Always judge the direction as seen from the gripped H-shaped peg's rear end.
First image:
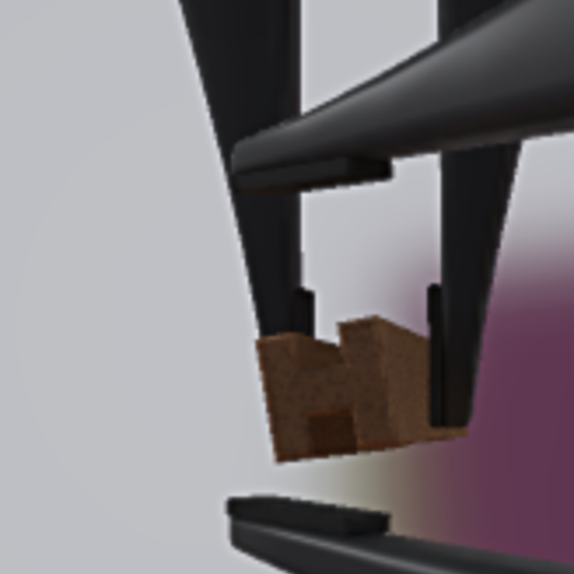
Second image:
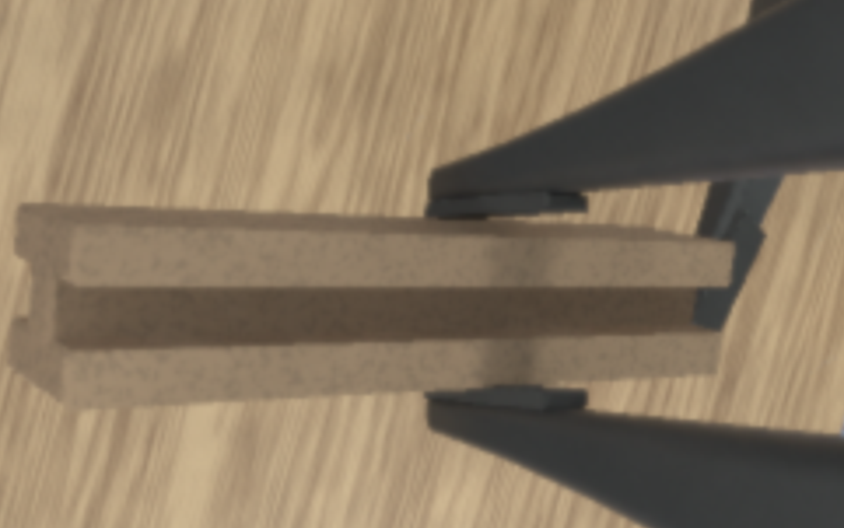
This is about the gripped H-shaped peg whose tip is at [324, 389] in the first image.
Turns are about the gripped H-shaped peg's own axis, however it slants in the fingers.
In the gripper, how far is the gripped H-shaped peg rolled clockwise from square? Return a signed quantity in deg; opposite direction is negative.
10
